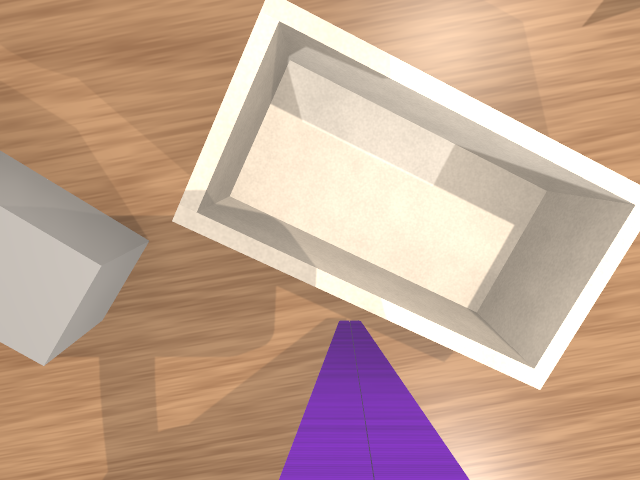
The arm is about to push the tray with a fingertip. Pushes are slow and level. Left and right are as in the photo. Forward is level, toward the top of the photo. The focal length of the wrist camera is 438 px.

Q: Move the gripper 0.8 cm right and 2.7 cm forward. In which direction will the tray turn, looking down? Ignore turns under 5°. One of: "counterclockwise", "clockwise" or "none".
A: none

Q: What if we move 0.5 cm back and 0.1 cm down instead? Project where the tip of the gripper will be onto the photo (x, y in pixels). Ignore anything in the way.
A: (348, 339)

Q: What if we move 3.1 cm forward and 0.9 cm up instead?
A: (353, 228)

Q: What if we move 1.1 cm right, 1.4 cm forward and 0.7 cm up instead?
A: (392, 287)

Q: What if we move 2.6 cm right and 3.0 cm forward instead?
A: (442, 223)

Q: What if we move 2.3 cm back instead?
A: (348, 395)

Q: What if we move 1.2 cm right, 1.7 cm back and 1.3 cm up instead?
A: (393, 399)
